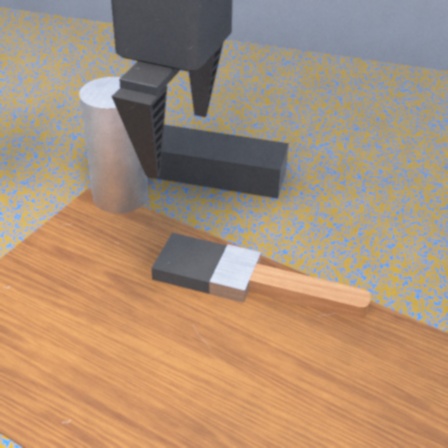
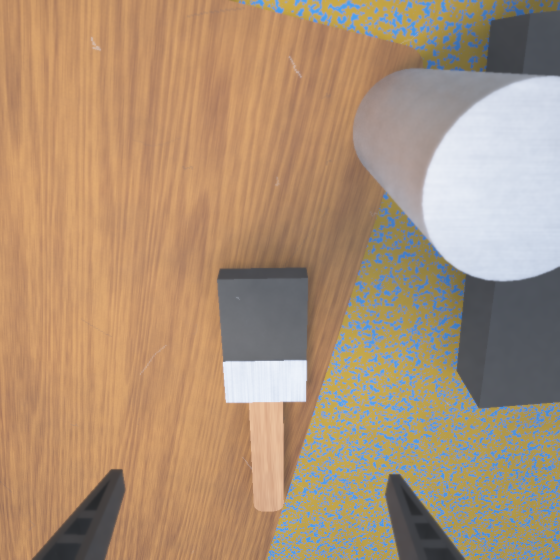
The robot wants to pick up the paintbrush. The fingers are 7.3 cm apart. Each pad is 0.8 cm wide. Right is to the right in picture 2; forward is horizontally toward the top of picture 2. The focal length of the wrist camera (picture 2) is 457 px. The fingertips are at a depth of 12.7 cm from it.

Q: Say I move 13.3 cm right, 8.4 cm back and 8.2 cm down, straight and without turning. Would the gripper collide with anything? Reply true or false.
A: false

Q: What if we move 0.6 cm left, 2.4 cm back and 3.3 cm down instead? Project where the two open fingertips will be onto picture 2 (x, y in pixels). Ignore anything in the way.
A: (143, 452) and (343, 456)

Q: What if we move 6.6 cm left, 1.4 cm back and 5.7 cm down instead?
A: (4, 388) and (188, 392)
